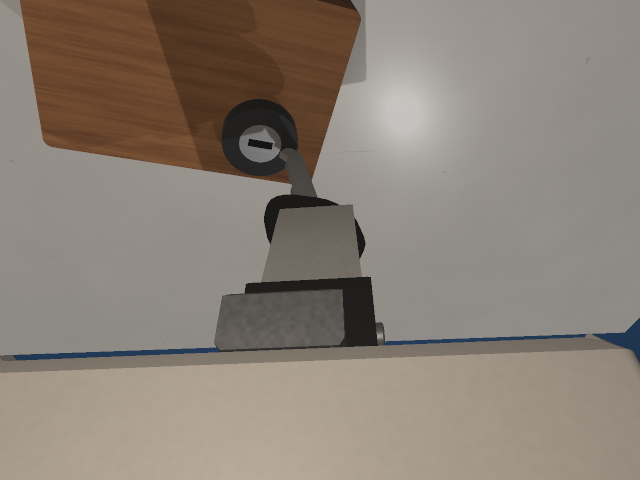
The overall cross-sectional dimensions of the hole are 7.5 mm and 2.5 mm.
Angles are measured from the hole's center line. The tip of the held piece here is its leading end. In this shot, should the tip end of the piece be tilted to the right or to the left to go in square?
It should be tilted to the right.

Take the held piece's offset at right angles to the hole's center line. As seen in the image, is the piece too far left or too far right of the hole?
Too far right

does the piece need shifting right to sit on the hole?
no

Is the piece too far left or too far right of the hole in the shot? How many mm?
Right, 9 mm

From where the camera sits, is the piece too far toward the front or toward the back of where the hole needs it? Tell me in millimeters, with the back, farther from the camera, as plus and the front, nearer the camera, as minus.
+3 mm

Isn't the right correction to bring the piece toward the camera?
Yes

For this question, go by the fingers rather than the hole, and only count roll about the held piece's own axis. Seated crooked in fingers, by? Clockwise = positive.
+23°

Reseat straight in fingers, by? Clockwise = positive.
-23°

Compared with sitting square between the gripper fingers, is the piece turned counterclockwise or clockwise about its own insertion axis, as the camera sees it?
Clockwise
